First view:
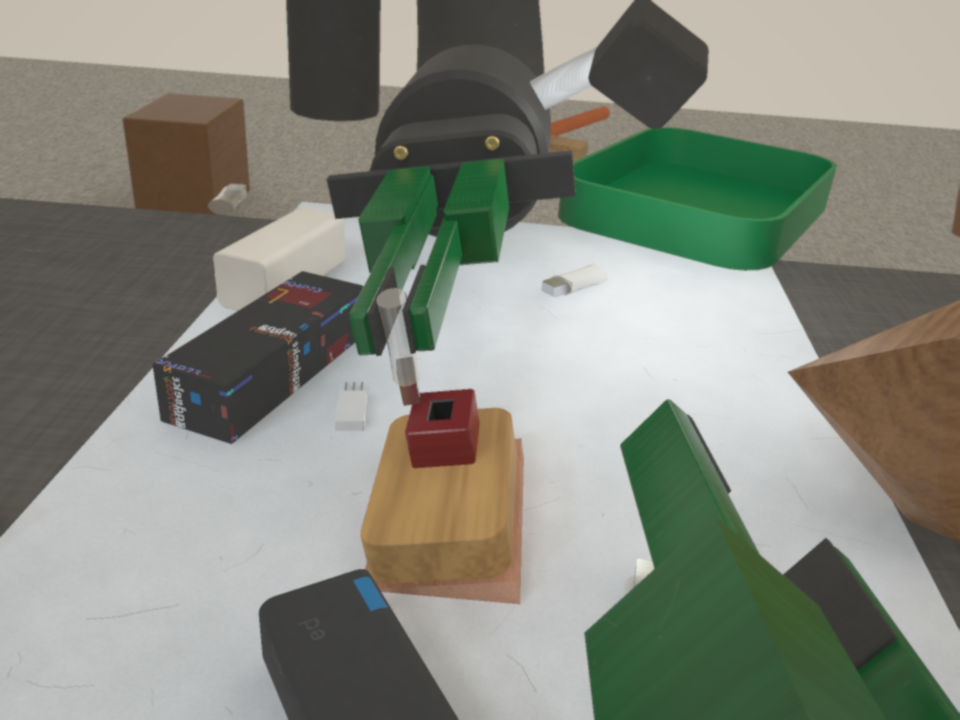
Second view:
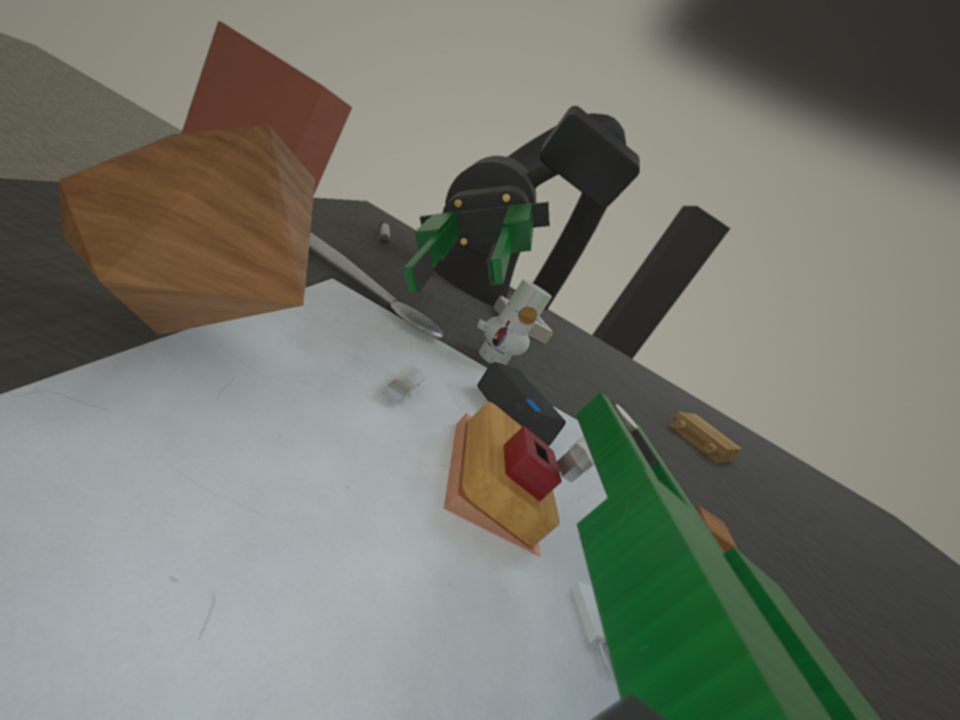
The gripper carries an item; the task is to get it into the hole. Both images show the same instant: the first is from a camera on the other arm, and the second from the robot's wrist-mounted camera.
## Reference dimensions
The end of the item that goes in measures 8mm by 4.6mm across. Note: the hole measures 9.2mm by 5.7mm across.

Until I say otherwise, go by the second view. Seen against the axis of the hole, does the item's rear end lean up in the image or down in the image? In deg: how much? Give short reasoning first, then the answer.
Tip at [563, 472]
20 mm back along its center line: [605, 434]
If it were straight, that would be at [605, 434]
The difference has a component of 0.0 px up in the image
At about 3.15 px/mm, that's 0.0 / 3.15 = 0.0 mm
Its rear end leans asin(0.0 / 20) = 0° that way
Answer: 0 degrees

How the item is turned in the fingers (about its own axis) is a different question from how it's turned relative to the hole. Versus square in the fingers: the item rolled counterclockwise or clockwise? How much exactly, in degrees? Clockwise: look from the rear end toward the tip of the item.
12 degrees counterclockwise

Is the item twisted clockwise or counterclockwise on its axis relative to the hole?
counterclockwise

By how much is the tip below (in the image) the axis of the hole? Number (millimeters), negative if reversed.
9.9
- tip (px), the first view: [411, 398]
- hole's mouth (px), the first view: [440, 409]
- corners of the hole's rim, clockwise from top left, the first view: [431, 401], [452, 399], [449, 418], [427, 420]
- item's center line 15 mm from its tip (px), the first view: [401, 348]
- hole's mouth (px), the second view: [541, 452]
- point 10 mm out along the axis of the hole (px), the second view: [561, 433]
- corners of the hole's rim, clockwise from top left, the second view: [534, 440], [546, 450], [549, 464], [537, 454]
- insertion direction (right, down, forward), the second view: [-0.66, 0.71, 0.25]
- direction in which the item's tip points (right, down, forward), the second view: [-0.66, 0.71, 0.25]
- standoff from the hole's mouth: 1.1 mm
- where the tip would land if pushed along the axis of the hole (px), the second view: [561, 474]
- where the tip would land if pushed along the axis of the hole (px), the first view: [412, 401]

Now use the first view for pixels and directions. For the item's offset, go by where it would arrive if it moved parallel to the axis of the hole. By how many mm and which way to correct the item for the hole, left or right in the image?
7.0 mm right

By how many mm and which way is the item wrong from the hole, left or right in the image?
7.0 mm left
